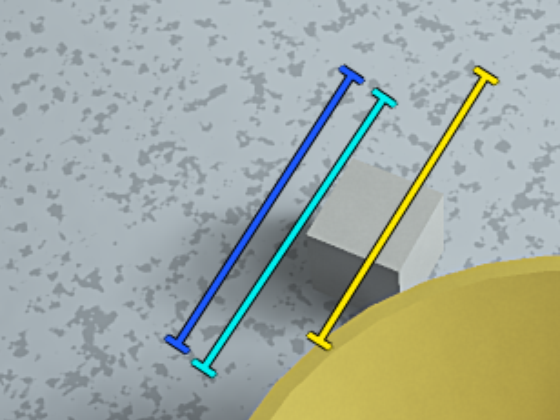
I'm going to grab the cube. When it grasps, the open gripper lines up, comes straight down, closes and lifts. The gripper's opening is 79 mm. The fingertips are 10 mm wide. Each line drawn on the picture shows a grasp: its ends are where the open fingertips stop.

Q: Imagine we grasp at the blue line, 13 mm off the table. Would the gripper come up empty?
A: Yes
